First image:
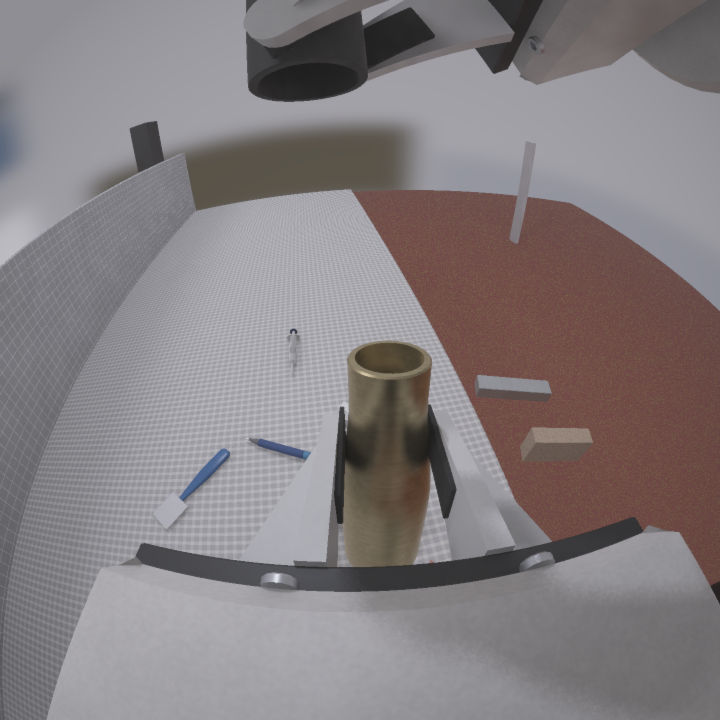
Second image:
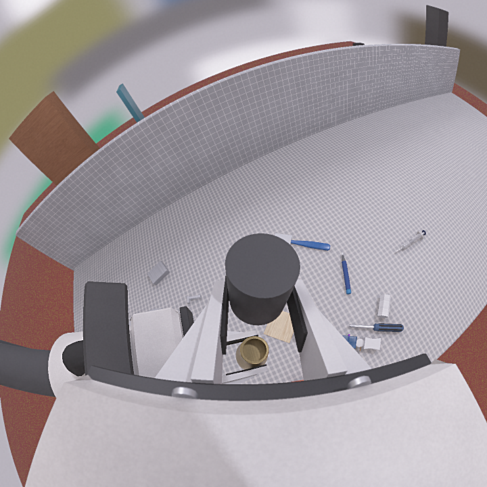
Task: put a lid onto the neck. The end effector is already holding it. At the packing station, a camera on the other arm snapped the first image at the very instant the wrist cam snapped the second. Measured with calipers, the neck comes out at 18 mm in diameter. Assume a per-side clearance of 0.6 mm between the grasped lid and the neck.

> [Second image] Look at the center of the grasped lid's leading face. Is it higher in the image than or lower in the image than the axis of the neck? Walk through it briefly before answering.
Leading end at (257, 299), neck at (254, 349)
Gap along the axis ≈ 56.2 mm
Pushed straight on, it lands at (251, 327)
Its miss has a component of 22.7 px toward the top of the picture
Scale that way ≈ 1.54 px/mm
Offset = 22.7 / 1.54 = 14.7 mm
So: Higher
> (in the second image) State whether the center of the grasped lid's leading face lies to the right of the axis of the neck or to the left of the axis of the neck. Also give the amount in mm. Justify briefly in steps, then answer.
Leading end at (257, 299), neck at (254, 349)
Gap along the axis ≈ 56.2 mm
Pushed straight on, it lands at (251, 327)
Its miss has a component of 2.9 px to the left
Scale that way ≈ 1.6 px/mm
Offset = 2.9 / 1.6 = 1.8 mm
So: Left, 1.8 mm
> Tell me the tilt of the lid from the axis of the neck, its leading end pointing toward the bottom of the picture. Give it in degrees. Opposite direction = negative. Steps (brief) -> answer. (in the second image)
Leading end at (257, 299)
20 mm back along its center line: (261, 275)
If it were straight, that would be at (261, 279)
The difference has a component of 3.3 px toward the top of the picture
At about 2.81 px/mm, that's 3.3 / 2.81 = 1.2 mm
Its tail end leans asin(1.2 / 20) = 3° that way, so its leading end points toward the bottom of the picture
So: 3
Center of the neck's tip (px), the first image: (389, 356)
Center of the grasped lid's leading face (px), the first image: (308, 83)
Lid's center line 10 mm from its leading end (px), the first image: (305, 42)
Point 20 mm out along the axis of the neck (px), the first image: (391, 261)
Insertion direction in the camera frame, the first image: [0.02, 0.89, 0.45]
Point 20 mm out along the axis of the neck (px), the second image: (256, 346)
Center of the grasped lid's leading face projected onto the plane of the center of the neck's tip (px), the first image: (320, 354)
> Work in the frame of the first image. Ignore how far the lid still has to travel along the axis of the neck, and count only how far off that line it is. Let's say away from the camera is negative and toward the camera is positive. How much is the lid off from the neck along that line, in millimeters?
-2.1 mm
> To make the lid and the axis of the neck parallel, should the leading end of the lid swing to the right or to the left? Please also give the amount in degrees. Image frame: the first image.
Left, 3°
